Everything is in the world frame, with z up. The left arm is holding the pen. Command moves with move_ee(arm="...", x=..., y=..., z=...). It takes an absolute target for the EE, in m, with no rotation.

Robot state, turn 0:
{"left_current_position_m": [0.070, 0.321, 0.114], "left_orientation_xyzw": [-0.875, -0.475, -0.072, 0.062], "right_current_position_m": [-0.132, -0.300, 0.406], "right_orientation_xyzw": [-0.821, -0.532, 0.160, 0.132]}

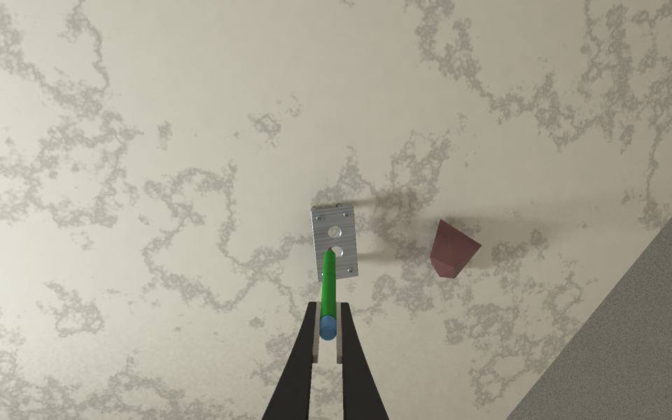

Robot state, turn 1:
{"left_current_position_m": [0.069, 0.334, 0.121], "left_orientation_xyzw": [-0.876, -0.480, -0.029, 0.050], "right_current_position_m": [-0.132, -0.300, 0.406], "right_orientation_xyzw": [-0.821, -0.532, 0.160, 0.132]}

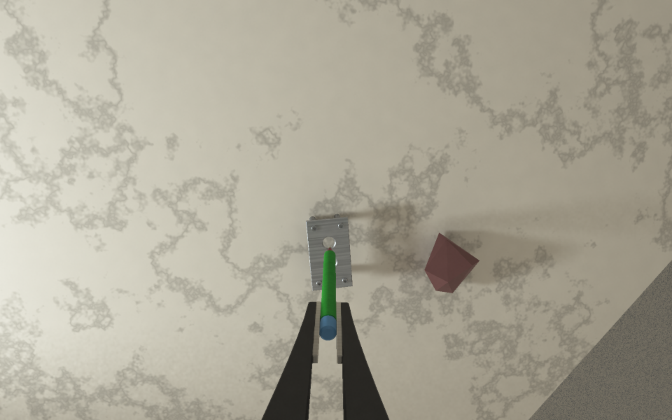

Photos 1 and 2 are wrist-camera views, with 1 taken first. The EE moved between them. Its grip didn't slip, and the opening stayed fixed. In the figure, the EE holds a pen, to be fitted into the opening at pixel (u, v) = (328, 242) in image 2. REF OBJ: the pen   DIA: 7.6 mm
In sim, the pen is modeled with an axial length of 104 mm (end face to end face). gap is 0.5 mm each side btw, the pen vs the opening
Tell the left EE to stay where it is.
move_ee(arm="left", x=0.069, y=0.334, z=0.121)
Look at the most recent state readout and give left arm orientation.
[-0.876, -0.480, -0.029, 0.050]
